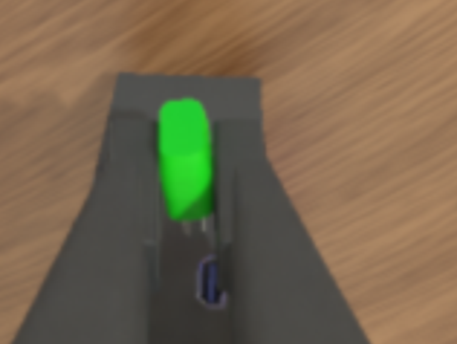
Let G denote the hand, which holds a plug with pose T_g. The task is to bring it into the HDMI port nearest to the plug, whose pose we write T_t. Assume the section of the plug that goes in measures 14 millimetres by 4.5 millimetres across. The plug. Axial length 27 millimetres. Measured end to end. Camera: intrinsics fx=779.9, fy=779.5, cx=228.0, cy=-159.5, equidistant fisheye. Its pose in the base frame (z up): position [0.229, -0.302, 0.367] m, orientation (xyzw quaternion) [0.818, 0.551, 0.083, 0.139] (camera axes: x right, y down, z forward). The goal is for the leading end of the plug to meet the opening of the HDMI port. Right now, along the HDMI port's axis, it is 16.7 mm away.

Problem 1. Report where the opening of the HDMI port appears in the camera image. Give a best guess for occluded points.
(211,281)
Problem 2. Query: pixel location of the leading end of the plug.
(194,215)
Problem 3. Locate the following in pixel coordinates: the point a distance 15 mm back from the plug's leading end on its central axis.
(187,169)
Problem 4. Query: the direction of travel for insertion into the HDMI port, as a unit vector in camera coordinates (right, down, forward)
[-0.02, 0.95, 0.32]
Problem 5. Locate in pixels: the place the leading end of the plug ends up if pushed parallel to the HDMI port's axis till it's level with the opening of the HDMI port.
(194,263)
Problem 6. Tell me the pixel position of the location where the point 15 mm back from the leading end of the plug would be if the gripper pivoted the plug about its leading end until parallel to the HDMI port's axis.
(194,165)
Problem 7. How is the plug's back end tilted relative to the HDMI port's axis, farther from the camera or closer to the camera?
closer
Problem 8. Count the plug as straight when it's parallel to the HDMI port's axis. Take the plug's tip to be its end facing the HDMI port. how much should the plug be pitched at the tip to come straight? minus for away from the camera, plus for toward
+4.2°
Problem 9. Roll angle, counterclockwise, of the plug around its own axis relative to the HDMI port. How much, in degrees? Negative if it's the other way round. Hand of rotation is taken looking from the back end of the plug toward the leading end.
3.7
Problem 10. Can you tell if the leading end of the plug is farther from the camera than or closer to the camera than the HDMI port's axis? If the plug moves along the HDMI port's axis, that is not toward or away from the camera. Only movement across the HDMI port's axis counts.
farther
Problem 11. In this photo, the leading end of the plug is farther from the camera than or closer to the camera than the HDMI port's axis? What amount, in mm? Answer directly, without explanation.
5.3 mm farther
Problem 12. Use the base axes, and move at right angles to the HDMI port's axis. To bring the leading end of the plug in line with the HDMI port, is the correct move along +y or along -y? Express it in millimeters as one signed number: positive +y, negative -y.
3.7
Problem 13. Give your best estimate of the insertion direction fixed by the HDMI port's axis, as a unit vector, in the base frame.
[0.92, -0.40, 0.00]
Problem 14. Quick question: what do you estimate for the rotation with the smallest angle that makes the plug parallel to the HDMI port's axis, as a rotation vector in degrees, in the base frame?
[-2, -4, -5]
